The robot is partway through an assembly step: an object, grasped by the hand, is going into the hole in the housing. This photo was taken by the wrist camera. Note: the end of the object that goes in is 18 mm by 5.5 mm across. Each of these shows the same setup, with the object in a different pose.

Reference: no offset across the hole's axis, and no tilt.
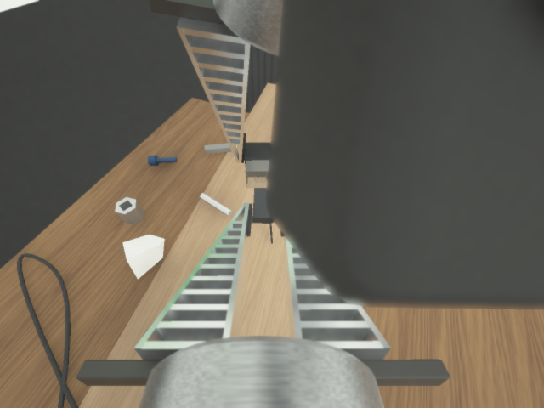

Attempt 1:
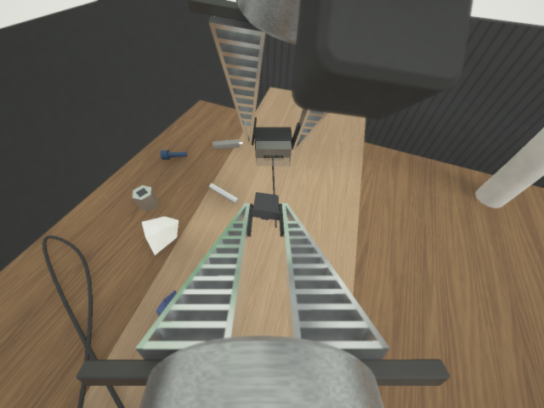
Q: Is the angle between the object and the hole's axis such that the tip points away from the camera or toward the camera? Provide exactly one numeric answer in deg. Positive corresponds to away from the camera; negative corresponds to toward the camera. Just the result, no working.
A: 22
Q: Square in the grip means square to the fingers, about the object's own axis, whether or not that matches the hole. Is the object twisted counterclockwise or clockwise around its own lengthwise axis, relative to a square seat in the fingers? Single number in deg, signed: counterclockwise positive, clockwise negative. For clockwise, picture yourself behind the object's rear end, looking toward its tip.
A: -8
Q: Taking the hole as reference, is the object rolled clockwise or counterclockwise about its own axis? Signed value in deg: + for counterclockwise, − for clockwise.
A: -8
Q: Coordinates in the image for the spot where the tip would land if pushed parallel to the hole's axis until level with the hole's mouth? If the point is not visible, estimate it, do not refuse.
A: (267, 157)
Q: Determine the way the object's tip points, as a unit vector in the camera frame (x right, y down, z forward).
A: [0.02, -0.49, 0.87]

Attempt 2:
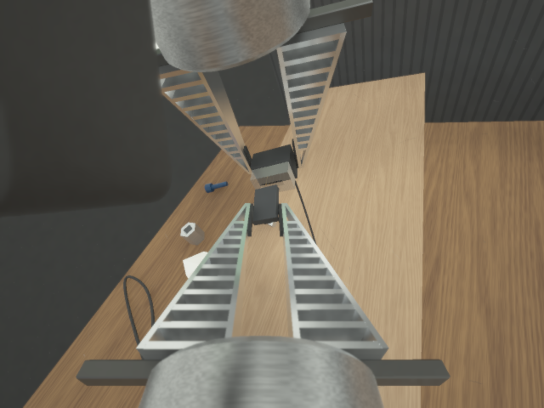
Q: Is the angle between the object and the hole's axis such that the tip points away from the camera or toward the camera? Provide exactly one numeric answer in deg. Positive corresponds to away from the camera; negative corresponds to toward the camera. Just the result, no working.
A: -8
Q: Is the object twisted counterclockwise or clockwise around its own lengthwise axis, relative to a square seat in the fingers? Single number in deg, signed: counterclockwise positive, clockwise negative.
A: 23
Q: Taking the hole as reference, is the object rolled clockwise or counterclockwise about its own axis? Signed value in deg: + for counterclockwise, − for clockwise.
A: 2
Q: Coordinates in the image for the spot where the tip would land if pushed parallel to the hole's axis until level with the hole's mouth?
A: (268, 178)
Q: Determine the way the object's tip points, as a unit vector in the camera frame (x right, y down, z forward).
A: [0.04, -0.85, 0.52]

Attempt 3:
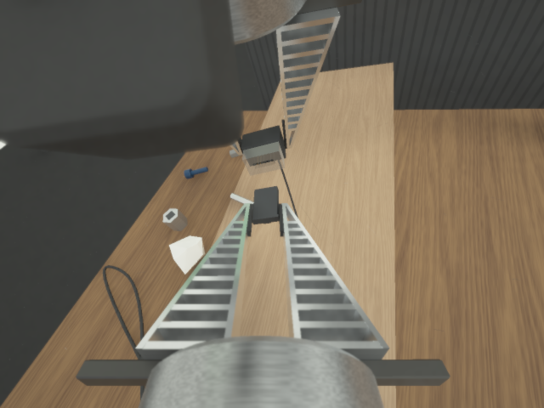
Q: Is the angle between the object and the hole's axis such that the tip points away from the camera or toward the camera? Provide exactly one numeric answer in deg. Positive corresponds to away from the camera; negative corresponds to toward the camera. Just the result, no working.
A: -1
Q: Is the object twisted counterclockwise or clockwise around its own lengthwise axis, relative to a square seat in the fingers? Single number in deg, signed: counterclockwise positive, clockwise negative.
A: 15
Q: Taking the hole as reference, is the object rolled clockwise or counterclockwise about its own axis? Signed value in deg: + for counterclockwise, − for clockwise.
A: -1
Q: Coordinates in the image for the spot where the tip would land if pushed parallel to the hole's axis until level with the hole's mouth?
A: (266, 162)
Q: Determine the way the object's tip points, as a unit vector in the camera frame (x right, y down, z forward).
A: [0.02, -0.81, 0.59]

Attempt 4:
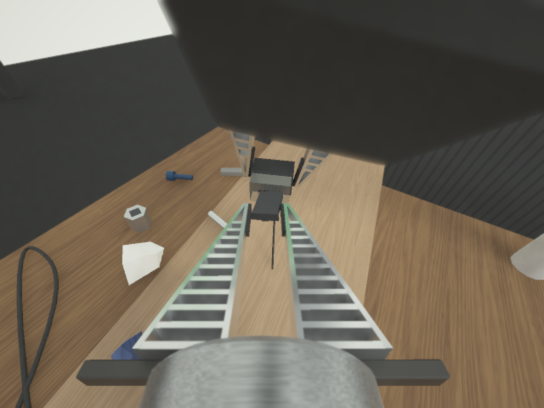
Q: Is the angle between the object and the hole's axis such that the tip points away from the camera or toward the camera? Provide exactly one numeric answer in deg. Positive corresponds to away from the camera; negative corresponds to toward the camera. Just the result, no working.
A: 5
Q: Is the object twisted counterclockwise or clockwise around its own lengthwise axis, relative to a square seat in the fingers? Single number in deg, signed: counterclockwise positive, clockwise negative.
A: 4
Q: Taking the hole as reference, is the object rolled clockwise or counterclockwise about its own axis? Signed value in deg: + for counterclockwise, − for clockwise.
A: 7
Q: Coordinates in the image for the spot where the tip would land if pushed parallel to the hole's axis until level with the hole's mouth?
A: (272, 192)
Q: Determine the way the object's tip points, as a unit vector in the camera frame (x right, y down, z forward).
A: [0.19, -0.61, 0.77]

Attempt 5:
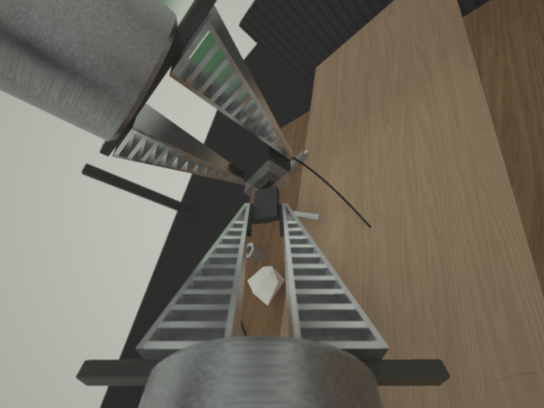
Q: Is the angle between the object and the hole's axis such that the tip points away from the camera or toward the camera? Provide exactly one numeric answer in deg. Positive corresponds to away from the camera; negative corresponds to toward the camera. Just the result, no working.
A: 1
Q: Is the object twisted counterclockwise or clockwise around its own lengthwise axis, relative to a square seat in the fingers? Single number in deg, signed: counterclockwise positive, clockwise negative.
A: 18
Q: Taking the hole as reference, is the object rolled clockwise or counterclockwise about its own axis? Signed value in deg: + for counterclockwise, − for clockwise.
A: -33
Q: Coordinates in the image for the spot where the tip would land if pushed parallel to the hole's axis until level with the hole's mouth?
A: (267, 187)
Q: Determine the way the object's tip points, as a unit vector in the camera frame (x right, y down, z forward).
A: [0.04, -0.78, 0.63]

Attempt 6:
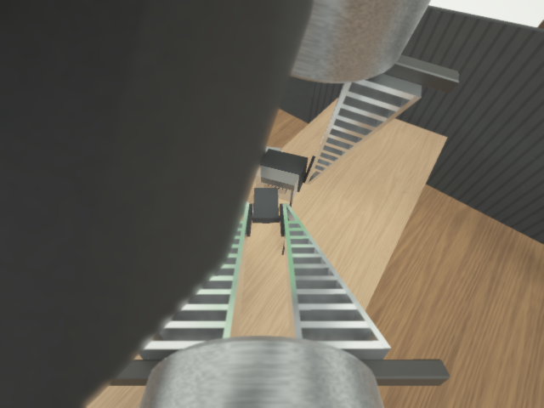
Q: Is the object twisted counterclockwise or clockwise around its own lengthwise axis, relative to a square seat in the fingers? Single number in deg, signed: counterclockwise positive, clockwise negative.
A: 0
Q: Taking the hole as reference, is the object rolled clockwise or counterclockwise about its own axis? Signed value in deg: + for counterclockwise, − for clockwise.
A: 0
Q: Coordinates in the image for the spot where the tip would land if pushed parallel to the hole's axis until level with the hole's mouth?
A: (268, 185)
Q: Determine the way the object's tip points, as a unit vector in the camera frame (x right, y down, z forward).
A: [0.00, -0.80, 0.60]

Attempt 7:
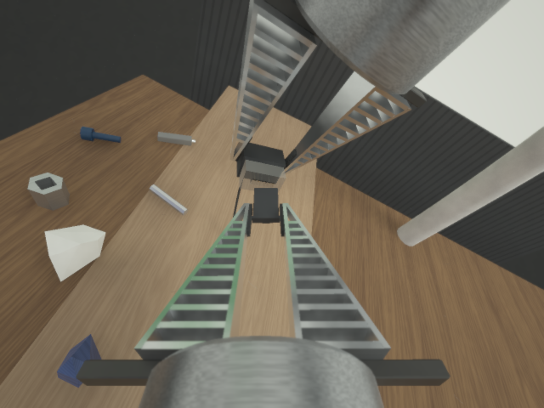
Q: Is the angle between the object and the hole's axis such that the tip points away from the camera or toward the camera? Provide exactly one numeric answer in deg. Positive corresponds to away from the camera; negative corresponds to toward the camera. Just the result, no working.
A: -1
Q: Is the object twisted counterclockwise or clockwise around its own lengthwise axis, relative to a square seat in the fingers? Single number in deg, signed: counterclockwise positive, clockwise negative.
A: 0
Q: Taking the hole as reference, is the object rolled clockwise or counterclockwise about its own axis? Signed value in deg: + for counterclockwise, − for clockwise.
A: 20
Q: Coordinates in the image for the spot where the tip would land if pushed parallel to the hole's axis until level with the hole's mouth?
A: (265, 184)
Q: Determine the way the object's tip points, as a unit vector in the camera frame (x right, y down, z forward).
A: [0.00, -0.80, 0.60]
